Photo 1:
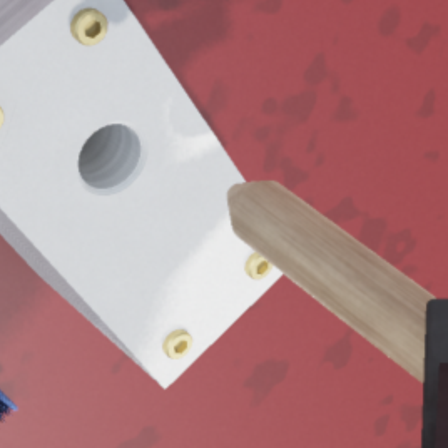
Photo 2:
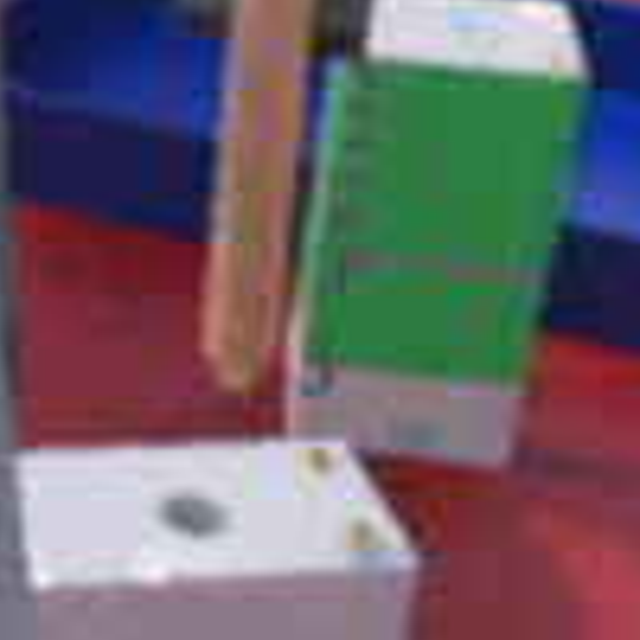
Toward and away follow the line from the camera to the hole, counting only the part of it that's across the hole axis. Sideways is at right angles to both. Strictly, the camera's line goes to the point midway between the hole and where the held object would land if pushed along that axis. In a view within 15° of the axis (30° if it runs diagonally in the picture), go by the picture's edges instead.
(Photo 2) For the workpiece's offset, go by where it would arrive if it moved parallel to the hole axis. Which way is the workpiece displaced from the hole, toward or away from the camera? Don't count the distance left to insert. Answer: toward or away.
toward
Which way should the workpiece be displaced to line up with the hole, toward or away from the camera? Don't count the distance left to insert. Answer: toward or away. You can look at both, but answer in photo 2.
away
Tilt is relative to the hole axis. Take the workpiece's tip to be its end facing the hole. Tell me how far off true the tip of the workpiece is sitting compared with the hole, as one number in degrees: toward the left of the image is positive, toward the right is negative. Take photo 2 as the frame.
-2.4°
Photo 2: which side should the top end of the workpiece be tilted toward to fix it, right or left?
right
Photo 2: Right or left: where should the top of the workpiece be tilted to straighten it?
right
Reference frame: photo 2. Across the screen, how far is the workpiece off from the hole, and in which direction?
2.3 mm to the right
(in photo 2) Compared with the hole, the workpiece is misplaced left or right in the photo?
Right
